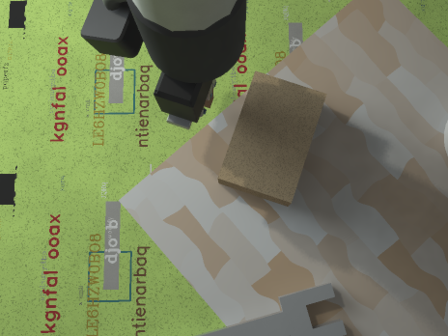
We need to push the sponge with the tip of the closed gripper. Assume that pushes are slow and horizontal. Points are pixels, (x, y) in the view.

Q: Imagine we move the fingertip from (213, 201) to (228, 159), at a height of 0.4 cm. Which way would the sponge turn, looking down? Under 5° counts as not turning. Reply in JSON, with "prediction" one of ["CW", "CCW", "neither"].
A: {"prediction": "CW"}
